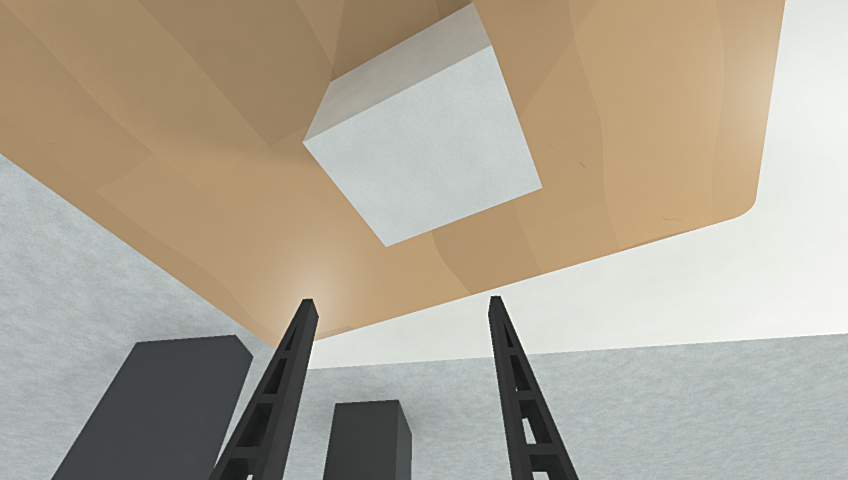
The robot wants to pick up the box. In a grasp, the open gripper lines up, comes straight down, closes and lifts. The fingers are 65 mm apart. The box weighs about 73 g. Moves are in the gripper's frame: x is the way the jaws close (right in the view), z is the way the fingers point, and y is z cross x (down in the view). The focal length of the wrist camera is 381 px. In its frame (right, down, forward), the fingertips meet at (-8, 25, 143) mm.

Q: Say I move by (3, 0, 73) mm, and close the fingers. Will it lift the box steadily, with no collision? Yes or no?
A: No

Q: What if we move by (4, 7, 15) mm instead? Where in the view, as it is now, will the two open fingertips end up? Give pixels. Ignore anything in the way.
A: (336, 288) and (492, 286)

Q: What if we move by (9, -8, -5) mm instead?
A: (334, 305) and (519, 302)

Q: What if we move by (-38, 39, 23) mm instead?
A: (265, 318) and (398, 316)

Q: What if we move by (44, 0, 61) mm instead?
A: (429, 205) and (562, 203)
